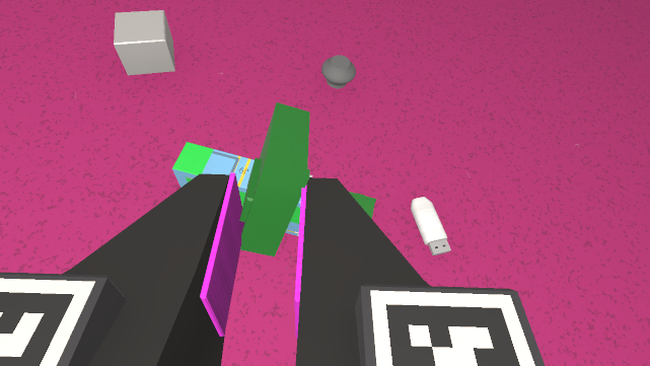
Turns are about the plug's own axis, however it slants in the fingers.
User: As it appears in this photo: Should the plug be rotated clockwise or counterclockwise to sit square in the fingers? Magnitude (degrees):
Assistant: Counterclockwise, 16.9°

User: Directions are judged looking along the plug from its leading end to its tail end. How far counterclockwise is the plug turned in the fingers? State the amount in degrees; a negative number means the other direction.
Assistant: 16.9

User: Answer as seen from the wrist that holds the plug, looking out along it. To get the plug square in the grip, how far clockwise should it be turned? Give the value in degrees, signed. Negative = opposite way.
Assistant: -16.9
